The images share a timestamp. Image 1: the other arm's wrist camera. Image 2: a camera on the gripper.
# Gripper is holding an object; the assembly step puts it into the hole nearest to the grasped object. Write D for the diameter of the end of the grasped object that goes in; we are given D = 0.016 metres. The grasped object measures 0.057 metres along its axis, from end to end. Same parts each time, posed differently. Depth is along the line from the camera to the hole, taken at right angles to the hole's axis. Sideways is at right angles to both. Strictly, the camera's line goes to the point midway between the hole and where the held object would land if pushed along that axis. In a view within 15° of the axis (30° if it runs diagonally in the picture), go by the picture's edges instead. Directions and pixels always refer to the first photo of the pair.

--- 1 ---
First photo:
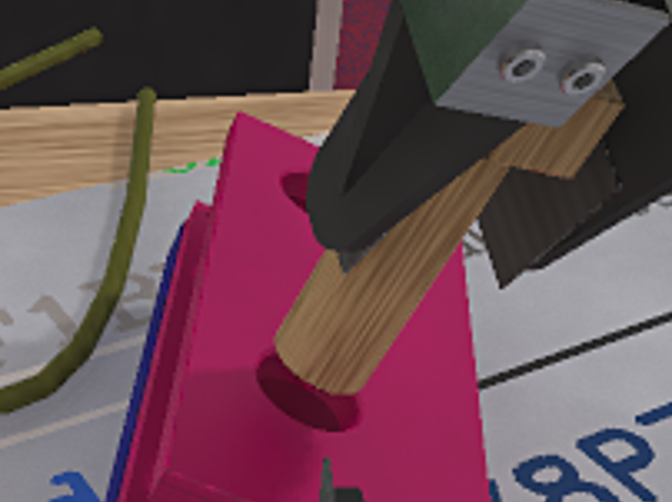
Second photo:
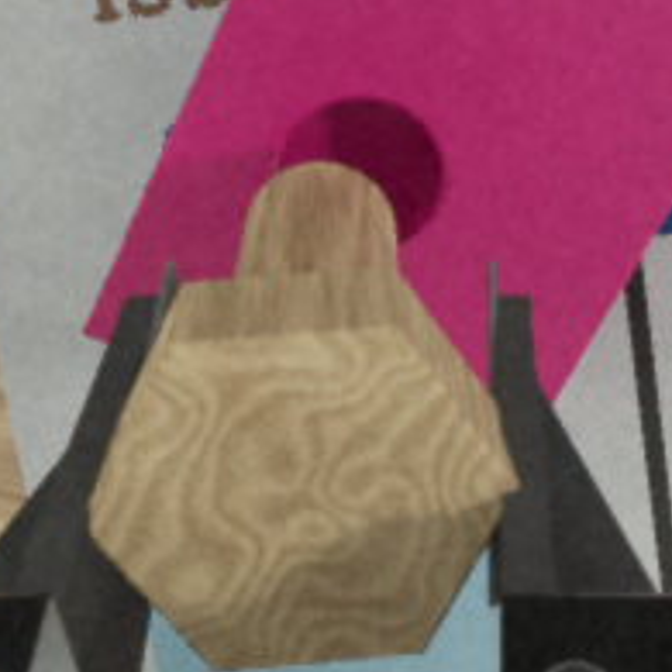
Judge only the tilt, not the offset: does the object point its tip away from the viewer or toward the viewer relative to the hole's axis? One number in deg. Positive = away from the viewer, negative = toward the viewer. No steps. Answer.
-3

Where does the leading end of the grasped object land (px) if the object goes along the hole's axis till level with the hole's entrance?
(295,398)

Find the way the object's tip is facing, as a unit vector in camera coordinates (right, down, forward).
[-0.41, 0.69, 0.59]

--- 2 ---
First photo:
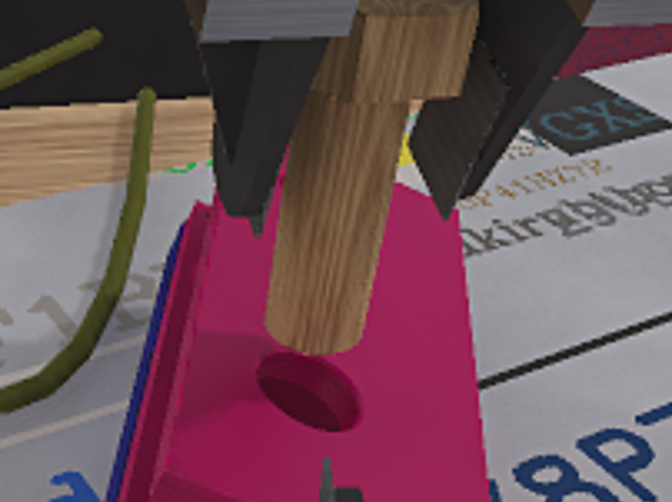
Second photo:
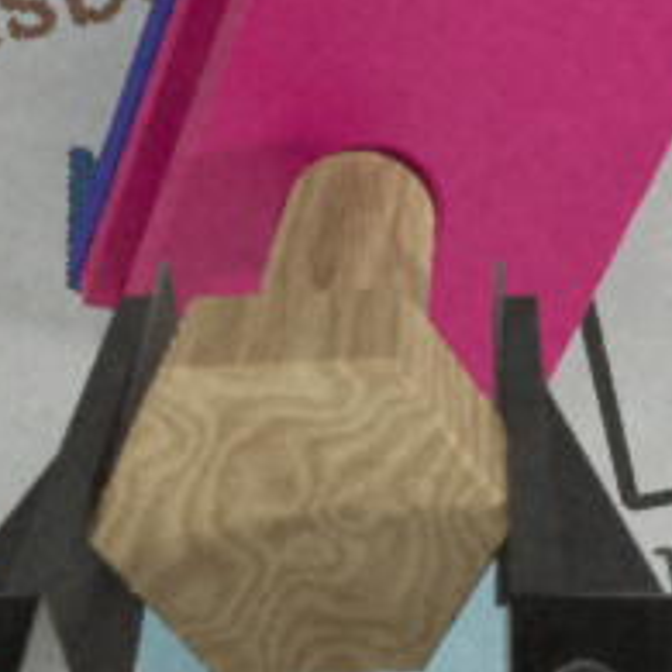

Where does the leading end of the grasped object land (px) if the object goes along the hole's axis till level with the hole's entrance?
(291,365)

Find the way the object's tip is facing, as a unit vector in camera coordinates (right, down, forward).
[-0.08, 0.74, 0.66]
